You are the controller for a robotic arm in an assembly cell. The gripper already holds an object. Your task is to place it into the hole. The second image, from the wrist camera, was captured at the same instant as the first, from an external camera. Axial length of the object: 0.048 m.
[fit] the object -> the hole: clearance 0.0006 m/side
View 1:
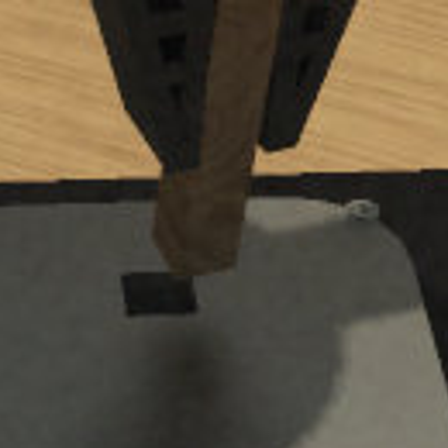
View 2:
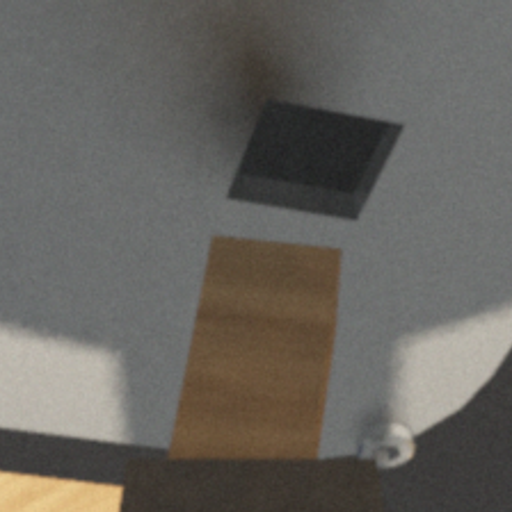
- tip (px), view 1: (193, 253)
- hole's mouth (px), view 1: (159, 293)
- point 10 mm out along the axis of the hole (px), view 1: (161, 232)
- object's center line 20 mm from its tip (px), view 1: (211, 141)
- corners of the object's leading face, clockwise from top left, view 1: (151, 237), (210, 224), (234, 269), (175, 282)
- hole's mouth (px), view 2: (313, 162)
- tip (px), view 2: (276, 281)
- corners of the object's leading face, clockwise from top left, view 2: (212, 232), (342, 246), (336, 328), (214, 314)
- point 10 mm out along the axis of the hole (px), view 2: (323, 271)
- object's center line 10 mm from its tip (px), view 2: (256, 396)
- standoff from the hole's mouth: 7.8 mm
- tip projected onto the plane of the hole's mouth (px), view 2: (270, 197)
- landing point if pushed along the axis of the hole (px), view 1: (190, 300)

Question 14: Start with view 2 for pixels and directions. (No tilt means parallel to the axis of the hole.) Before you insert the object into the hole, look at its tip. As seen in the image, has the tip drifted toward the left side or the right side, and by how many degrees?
The right side, 10.7 degrees

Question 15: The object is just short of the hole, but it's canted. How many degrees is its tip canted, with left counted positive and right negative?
-10.7°

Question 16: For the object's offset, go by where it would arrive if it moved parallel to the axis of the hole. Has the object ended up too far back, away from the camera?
Yes

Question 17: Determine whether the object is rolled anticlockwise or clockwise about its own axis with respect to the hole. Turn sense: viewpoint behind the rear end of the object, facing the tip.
anticlockwise

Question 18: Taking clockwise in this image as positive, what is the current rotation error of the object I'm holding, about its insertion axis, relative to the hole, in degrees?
-16.6°

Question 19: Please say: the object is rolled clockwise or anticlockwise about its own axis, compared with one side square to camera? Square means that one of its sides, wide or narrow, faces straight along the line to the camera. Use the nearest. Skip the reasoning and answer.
anticlockwise

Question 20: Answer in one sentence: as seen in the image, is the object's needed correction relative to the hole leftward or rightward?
Its needed correction is rightward.

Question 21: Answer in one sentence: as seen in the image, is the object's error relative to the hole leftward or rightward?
Its error is leftward.
